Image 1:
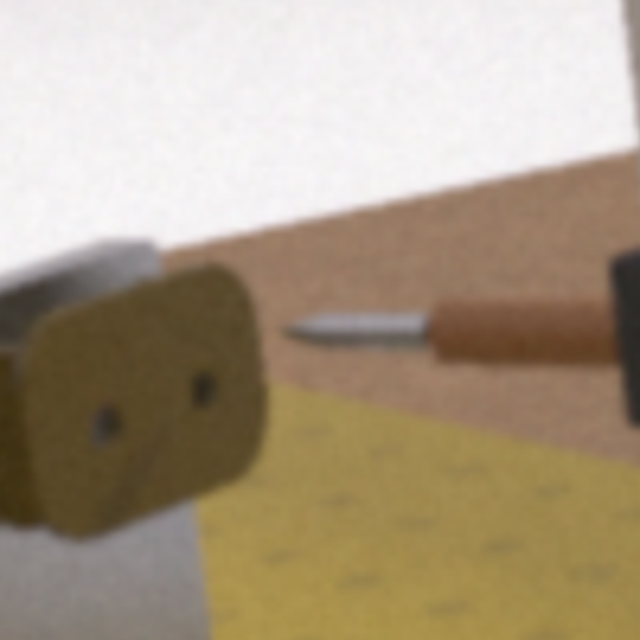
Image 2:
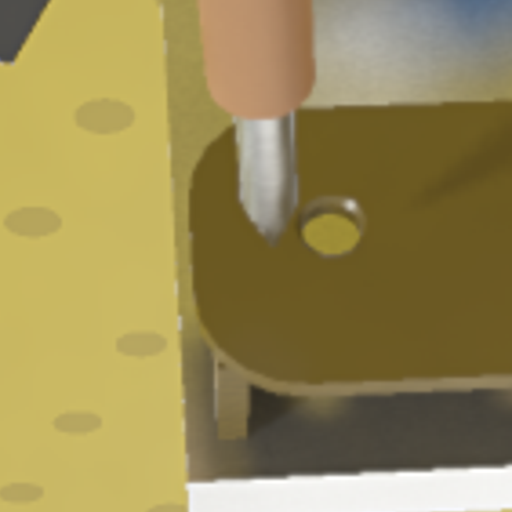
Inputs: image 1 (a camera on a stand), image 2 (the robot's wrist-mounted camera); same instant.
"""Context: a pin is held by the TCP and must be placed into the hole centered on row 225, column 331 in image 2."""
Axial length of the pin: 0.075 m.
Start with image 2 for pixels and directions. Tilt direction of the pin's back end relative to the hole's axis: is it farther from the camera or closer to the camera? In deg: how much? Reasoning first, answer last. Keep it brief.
Tip at [273, 242]
30 mm back along its center line: [259, 53]
If it were straight, that would be at [279, 52]
The difference has a component of 2.0 px closer to the camera
At about 9.83 px/mm, that's 2.0 / 9.83 = 0.2 mm
Its back end leans asin(0.2 / 30) = 0° that way
Final answer: 0°
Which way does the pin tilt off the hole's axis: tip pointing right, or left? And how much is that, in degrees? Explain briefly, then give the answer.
Tip at [273, 242]
30 mm back along its center line: [259, 53]
If it were straight, that would be at [279, 52]
The difference has a component of 20.4 px left
At about 12.07 px/mm, that's 20.4 / 12.07 = 1.7 mm
Its back end leans asin(1.7 / 30) = 3° that way, so its tip points right
Final answer: right, 3°
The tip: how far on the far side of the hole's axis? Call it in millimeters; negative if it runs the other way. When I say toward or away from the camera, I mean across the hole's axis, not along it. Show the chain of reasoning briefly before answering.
Image 2: tip at [273, 242], hole at [331, 225]
Image 1: tip at [279, 331], hole at [205, 391]
Let g be the gap along the axis, d the offset away from image 2's camera, and s the offset to the right in image 2
s ≈ -5.5 mm
In image 2 it looks -2.0 mm out along the axis: 0.53 g + 0.85 d + 0.02 s = -2.0
In image 1 it looks 10.0 mm out along the axis: 0.79 g + 0.08 d - 0.61 s = 10.0
Solving: g = 9.2 mm, d = -8.0 mm
Final answer: -8.0
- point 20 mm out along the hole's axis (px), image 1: [321, 395]
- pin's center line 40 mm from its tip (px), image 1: [531, 332]
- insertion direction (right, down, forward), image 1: [-0.69, 0.03, 0.73]
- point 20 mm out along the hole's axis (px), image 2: [340, 109]
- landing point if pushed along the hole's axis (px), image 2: [271, 293]
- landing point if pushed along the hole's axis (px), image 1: [226, 330]
